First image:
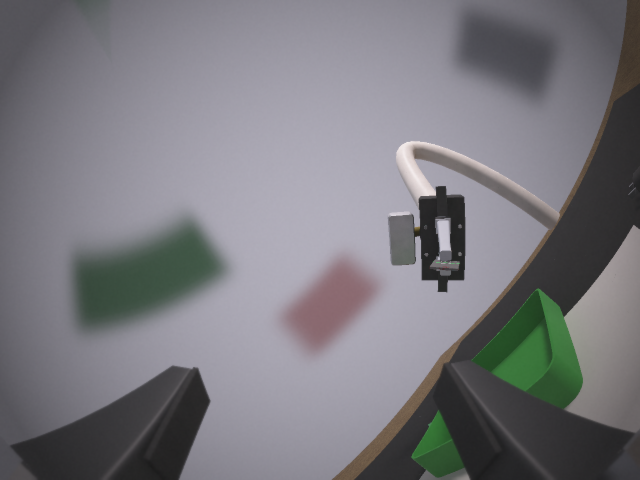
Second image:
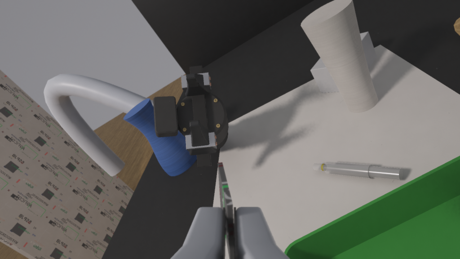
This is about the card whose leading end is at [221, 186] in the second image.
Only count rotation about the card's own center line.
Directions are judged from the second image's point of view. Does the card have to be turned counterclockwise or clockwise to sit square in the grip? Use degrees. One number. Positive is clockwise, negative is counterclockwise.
2.4
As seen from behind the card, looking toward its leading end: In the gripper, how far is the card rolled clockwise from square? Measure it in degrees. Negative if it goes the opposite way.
-2.4
